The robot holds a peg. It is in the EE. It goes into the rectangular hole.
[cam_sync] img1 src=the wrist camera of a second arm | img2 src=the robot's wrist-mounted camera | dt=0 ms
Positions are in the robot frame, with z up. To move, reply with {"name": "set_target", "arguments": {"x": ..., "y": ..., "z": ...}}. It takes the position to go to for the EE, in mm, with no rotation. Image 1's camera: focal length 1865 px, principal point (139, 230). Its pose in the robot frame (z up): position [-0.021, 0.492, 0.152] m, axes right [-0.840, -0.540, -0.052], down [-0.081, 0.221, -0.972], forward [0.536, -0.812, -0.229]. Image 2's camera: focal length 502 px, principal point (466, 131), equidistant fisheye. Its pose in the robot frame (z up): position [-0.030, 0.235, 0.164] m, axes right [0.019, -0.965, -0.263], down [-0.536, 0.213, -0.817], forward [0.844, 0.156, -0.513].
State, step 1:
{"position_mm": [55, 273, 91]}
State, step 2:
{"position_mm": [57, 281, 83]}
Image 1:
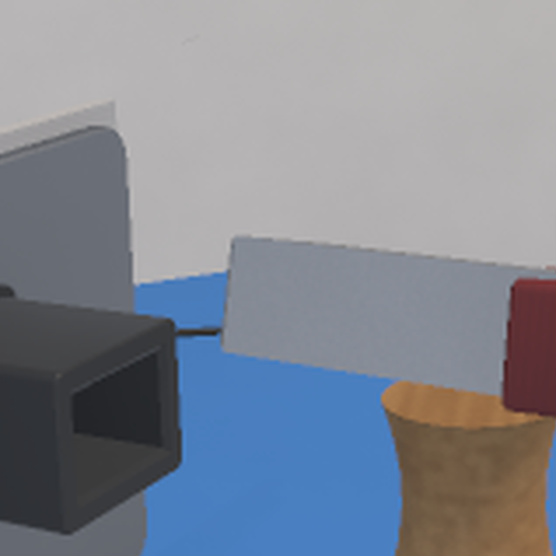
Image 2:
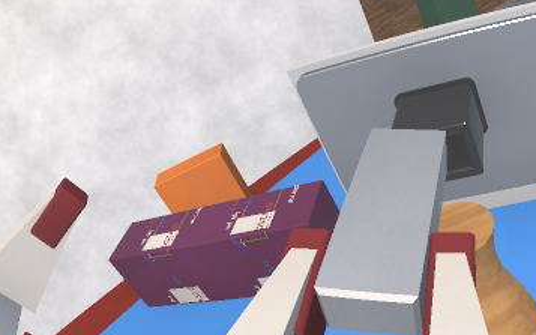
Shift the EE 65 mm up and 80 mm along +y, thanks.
{"name": "set_target", "arguments": {"x": 57, "y": 361, "z": 148}}
